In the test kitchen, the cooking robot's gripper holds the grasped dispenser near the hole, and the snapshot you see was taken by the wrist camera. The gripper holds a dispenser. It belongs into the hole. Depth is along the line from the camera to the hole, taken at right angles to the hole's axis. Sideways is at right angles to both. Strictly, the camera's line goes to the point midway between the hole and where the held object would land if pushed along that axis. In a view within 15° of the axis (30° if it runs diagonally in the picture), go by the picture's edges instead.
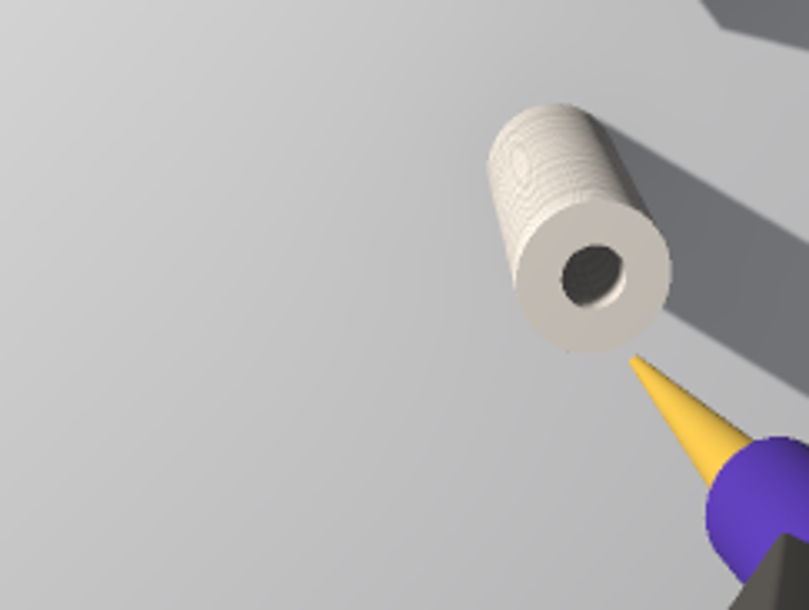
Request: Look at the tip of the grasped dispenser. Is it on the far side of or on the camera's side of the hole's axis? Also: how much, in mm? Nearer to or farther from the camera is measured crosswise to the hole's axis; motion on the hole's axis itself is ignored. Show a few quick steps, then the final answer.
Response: Tip at (636, 362), hole at (594, 277)
Gap along the axis ≈ 26.9 mm
Pushed straight in, it lands at (605, 284)
Its miss has a component of 11.8 px away from the camera
Scale that way ≈ 8.35 px/mm
Offset = 11.8 / 8.35 = 1.4 mm
Answer: far side, 1.4 mm

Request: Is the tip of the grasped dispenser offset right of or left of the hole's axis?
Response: right

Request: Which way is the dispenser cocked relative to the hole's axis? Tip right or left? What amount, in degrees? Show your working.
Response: Tip at (636, 362)
30 mm back along its center line: (726, 459)
If it were straight, that would be at (680, 475)
The difference has a component of 49.2 px right
At about 11.55 px/mm, that's 49.2 / 11.55 = 4.3 mm
Its rear end leans asin(4.3 / 30) = 8° that way, so its tip points left
Answer: left, 8°

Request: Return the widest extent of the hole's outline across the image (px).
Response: 67 px

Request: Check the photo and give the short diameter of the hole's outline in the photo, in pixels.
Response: 61 px

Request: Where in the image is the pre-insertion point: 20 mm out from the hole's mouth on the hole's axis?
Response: (615, 332)

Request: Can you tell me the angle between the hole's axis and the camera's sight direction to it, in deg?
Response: 18°

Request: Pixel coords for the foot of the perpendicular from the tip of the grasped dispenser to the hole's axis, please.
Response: (623, 353)

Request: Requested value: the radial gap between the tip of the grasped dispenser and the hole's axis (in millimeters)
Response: 1.7 mm
